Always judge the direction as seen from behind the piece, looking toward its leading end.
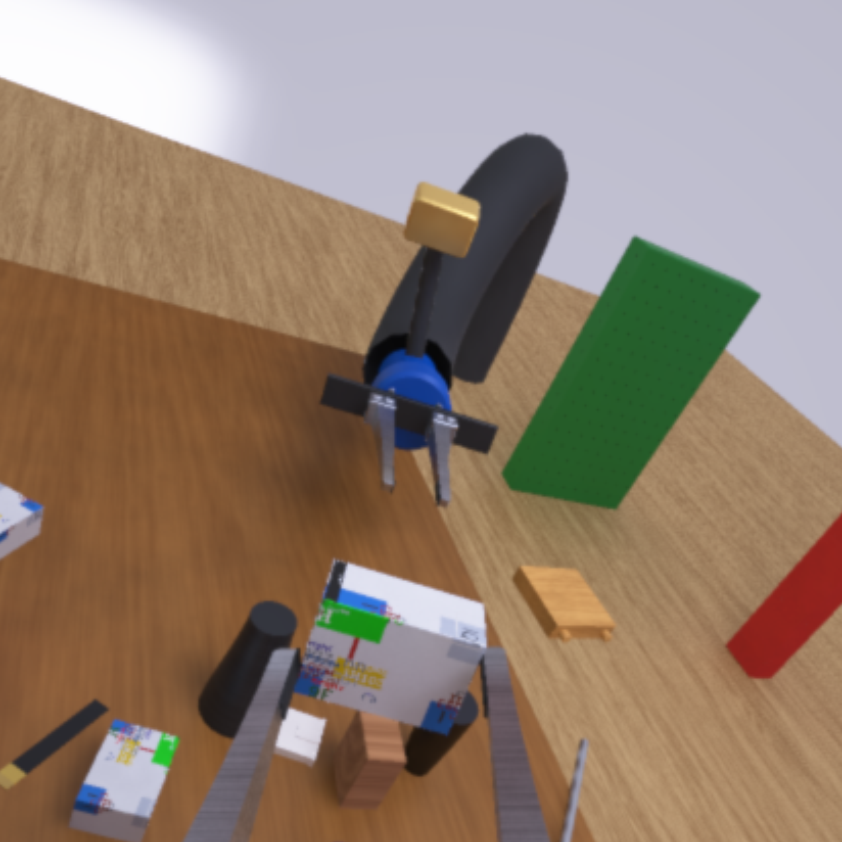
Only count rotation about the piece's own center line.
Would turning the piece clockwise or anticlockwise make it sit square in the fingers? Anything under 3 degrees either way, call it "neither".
anticlockwise
